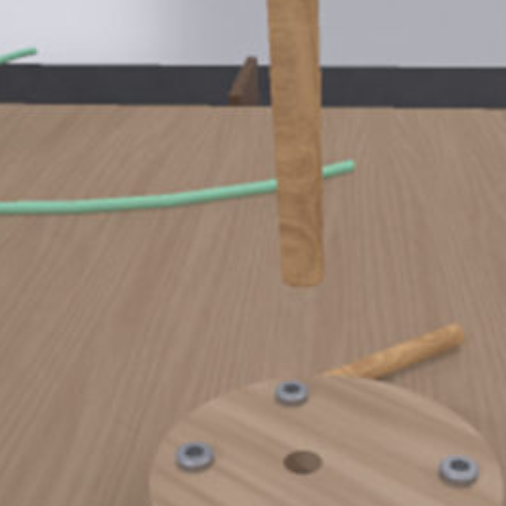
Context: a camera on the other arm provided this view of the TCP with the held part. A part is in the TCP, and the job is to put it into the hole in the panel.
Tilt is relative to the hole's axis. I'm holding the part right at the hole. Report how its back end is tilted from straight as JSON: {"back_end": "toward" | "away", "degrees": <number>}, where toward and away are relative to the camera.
{"back_end": "away", "degrees": 7}

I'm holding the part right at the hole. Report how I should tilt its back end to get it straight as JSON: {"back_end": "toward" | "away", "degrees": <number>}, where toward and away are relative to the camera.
{"back_end": "toward", "degrees": 7}

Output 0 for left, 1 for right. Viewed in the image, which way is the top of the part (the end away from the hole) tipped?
0

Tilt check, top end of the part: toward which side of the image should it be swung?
Right

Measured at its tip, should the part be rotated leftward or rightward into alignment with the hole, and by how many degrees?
Leftward, 3°
